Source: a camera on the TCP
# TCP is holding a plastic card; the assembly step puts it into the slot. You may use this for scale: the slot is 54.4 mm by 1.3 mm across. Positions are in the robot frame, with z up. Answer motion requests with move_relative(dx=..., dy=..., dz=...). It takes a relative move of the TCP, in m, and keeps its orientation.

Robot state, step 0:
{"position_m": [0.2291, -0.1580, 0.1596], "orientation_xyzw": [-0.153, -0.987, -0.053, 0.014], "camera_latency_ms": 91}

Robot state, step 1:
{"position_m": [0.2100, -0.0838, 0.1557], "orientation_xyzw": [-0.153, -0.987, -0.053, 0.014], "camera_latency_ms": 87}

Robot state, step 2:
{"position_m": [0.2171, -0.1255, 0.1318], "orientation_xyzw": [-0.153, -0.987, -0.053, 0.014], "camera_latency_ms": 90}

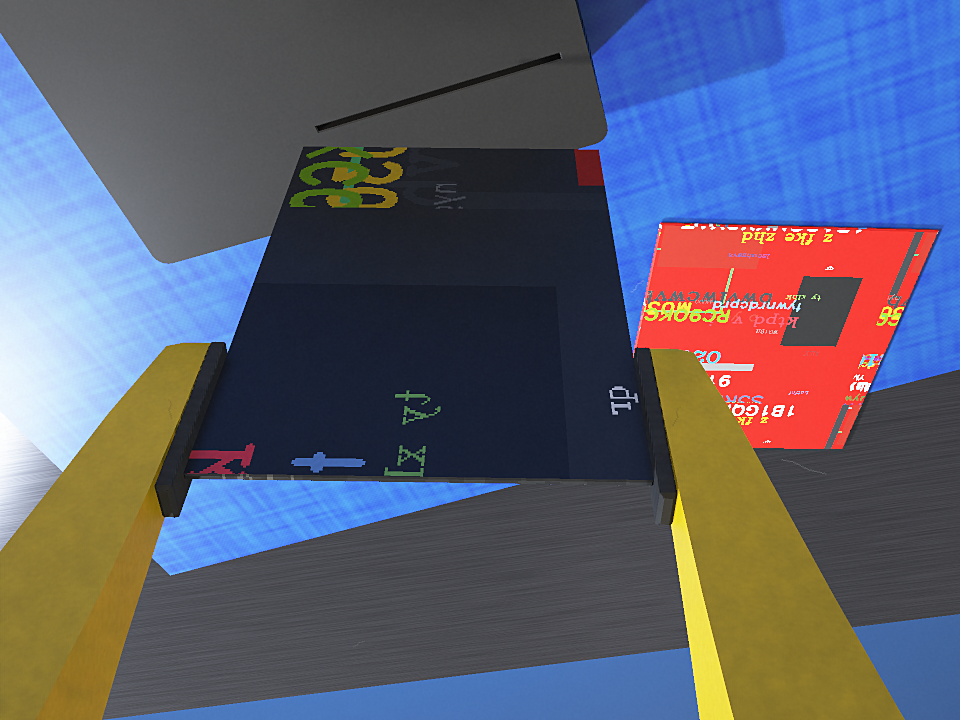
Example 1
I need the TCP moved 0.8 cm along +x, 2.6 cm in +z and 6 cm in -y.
move_relative(dx=0.0080, dy=-0.0600, dz=0.0260)

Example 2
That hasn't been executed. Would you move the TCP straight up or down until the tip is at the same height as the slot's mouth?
move_relative(dx=0.0000, dy=0.0000, dz=-0.0329)
